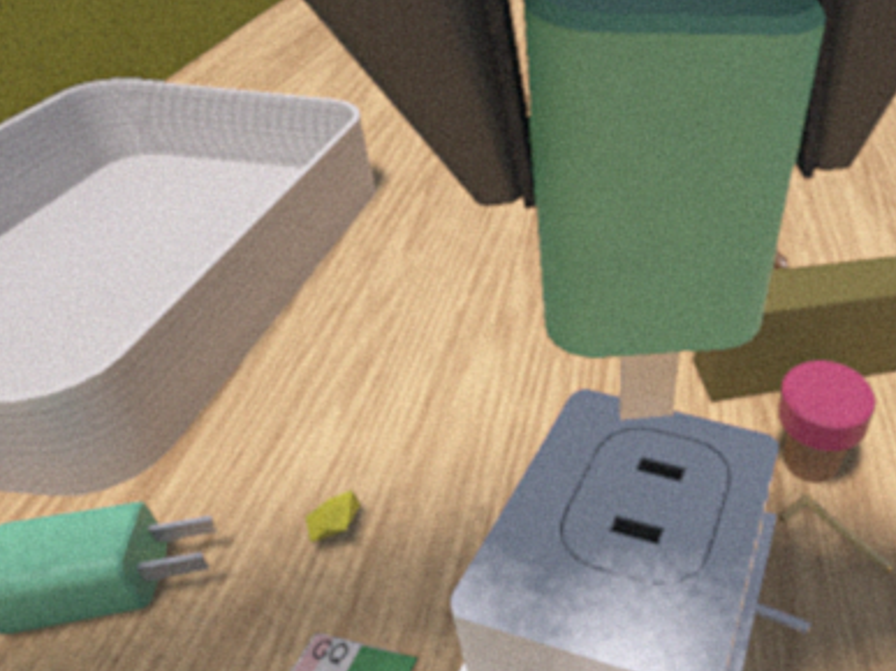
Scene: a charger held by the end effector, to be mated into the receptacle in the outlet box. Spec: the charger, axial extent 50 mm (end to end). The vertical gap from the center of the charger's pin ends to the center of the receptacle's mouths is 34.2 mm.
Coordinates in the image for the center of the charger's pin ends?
(638, 375)
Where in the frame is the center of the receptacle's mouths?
(649, 498)
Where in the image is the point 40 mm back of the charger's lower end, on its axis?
(656, 76)
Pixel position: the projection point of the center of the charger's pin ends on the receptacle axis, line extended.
(659, 337)
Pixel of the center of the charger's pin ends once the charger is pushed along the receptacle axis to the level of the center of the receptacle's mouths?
(632, 537)
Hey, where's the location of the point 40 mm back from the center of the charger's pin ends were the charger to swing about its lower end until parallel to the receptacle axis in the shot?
(651, 60)
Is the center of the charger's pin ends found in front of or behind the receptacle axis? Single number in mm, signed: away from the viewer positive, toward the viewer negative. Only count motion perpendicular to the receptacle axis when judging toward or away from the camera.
-7.4
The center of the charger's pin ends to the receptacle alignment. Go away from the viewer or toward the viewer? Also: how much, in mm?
away, 7.4 mm
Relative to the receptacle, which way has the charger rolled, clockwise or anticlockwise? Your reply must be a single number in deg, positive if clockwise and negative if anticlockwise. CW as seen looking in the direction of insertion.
-27
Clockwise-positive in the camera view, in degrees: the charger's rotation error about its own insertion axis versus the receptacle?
-27°
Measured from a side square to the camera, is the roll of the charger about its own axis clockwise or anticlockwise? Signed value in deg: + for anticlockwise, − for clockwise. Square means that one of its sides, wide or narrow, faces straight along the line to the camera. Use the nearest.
+10
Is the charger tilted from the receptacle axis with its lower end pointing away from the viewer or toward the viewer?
away
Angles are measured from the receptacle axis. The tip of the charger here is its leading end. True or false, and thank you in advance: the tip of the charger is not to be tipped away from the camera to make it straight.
True
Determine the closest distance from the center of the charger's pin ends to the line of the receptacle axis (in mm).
7.8 mm
